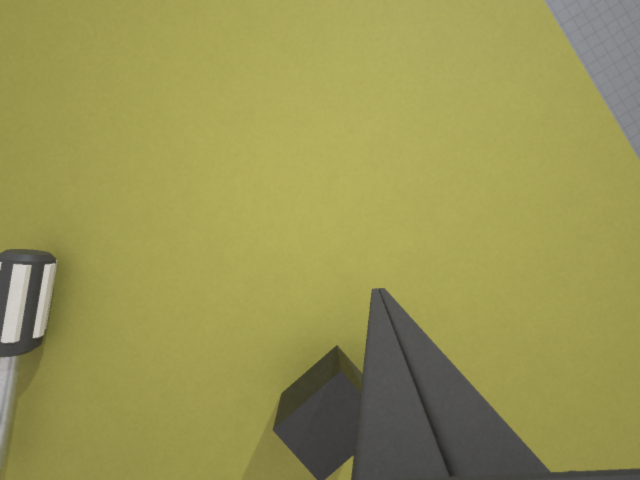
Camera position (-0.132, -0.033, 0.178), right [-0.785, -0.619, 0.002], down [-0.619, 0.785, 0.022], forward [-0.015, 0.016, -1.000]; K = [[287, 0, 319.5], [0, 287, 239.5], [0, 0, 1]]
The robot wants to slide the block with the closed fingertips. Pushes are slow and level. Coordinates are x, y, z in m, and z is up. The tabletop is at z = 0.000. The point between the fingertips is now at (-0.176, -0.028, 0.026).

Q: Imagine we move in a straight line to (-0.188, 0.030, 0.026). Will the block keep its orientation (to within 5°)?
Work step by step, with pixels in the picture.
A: The push goes from (377, 293) to (328, 391).
In the picture, it goes mostly down.
The center of mass is at (329, 407). Projected to the push's height, it's at (330, 416).
The push's line passes left of the center of mass.
Pushing down, left of the center of mass, turns it counterclockwise.
Answer: No.

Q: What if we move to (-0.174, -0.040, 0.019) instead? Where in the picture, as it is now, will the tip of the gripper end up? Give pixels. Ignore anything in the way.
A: (386, 270)

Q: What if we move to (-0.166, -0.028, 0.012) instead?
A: (359, 277)

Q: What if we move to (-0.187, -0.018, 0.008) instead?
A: (376, 311)
